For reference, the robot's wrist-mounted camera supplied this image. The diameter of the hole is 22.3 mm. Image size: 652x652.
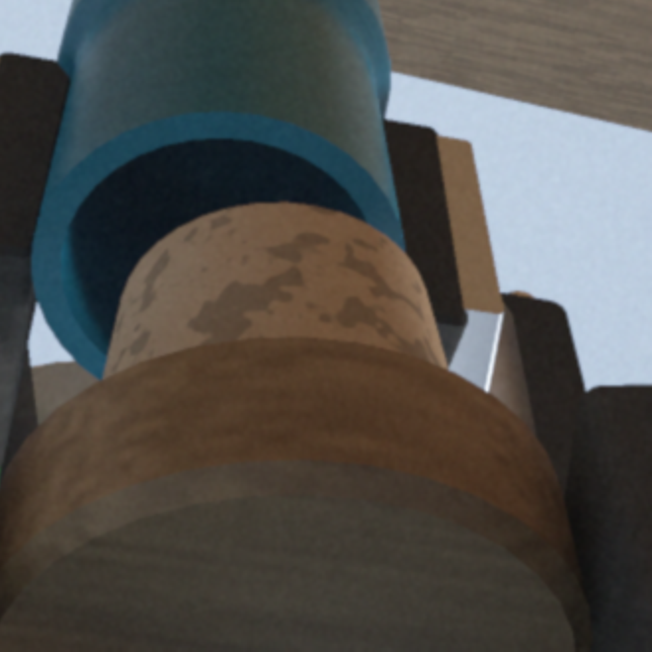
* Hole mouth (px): [219, 273]
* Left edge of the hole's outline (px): [61, 274]
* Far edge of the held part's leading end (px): [273, 427]
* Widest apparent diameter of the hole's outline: 315 px
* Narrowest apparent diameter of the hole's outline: 254 px
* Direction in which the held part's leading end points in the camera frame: [-0.03, -0.55, 0.83]
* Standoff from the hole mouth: 9.3 mm
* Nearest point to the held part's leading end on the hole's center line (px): [217, 361]
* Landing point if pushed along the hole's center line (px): [271, 236]
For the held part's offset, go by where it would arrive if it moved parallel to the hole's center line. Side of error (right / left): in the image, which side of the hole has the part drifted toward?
Right
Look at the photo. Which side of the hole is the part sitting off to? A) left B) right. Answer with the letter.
B
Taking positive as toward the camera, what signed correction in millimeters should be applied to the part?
-3.1 mm
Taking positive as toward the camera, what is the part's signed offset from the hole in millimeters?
+3.1 mm
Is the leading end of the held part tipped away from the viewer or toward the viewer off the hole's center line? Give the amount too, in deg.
6 degrees toward
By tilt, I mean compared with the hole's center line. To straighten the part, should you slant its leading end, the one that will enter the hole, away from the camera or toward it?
away
